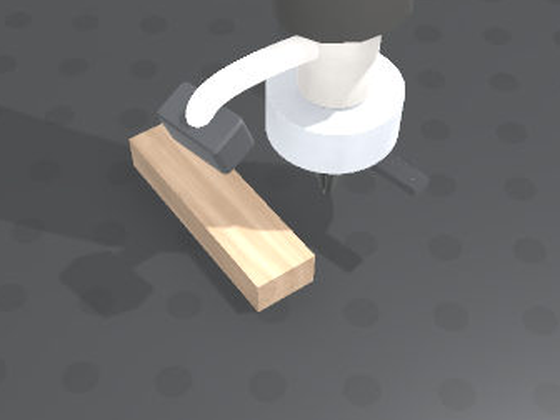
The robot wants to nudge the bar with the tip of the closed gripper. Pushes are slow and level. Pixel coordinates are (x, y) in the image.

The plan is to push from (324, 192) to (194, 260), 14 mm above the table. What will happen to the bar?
It slides, and turns clockwise by about 40° (seen from above).
